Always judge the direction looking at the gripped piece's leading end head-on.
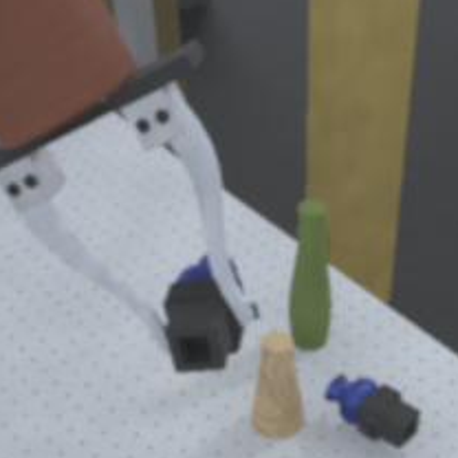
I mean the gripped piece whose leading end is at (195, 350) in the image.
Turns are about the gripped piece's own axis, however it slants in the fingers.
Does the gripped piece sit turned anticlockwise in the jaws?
no
